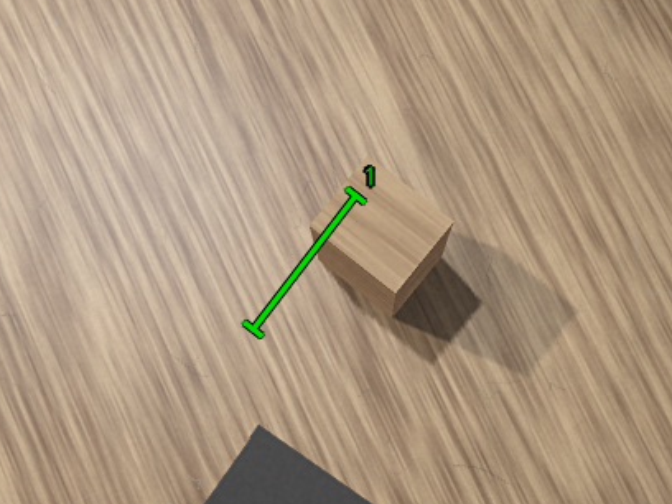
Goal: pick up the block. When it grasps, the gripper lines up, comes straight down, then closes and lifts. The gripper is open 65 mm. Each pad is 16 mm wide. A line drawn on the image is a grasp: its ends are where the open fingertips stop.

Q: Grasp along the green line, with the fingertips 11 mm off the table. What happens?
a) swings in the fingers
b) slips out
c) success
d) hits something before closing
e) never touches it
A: d
